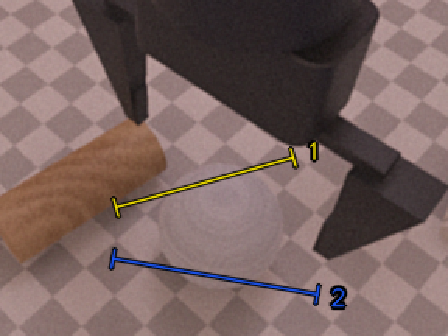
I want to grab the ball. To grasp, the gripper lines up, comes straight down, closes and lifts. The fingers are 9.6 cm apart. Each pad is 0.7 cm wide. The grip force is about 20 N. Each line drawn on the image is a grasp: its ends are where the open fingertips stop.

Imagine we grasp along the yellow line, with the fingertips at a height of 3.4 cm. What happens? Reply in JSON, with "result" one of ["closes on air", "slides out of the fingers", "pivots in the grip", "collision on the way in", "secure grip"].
{"result": "slides out of the fingers"}
